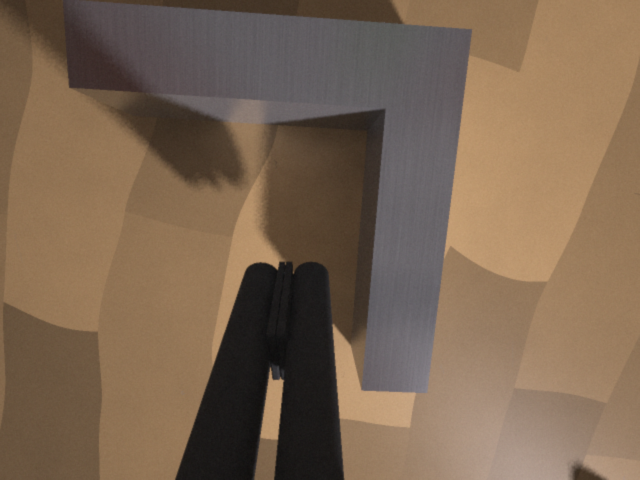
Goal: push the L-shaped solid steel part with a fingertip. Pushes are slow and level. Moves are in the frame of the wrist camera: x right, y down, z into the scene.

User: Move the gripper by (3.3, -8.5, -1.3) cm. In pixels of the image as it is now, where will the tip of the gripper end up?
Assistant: (386, 18)

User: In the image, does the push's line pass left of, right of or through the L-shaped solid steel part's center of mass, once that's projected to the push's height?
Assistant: Through it

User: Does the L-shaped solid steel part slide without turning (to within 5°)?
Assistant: Yes
